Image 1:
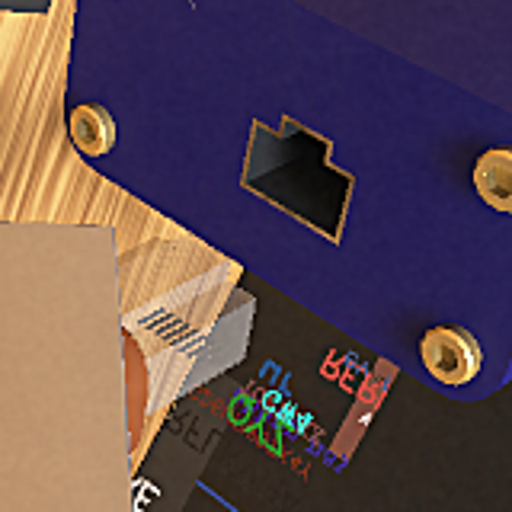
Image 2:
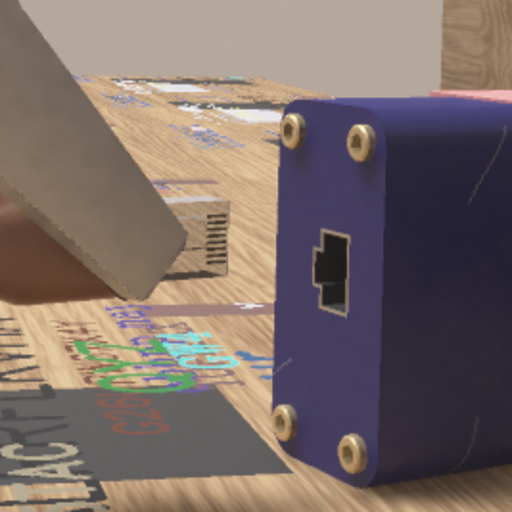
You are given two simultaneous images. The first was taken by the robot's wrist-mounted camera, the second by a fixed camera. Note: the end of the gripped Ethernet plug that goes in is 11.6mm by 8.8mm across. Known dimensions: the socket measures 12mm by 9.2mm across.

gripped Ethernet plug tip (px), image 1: [202, 295]
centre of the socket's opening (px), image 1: [296, 180]
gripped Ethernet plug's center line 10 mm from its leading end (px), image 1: [123, 338]
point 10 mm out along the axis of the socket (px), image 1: [230, 213]
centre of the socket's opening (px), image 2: [334, 272]
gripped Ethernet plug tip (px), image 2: [218, 235]
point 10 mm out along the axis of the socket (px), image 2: [282, 276]
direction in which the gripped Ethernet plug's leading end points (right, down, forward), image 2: [0.86, 0.03, 0.51]
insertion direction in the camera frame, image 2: [0.86, 0.03, 0.51]
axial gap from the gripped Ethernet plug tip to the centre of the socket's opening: 21.9 mm
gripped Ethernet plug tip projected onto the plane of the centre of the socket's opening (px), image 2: [336, 228]
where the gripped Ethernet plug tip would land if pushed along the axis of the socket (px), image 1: [351, 215]
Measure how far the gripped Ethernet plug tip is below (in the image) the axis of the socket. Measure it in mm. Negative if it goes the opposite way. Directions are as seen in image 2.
-7.0
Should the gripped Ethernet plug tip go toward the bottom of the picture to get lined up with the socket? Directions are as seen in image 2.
yes
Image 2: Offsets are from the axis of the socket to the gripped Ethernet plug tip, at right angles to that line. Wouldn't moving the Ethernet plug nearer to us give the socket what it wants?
No
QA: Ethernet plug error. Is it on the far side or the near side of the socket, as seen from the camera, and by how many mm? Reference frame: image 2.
Near side, 1.5 mm
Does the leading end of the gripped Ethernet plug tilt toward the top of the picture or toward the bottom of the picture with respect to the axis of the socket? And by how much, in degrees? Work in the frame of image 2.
0°
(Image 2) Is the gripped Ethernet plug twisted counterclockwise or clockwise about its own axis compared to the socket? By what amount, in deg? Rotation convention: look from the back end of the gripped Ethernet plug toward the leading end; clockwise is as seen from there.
counterclockwise, 1°
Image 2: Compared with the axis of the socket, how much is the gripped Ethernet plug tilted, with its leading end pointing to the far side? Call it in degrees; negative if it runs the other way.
0
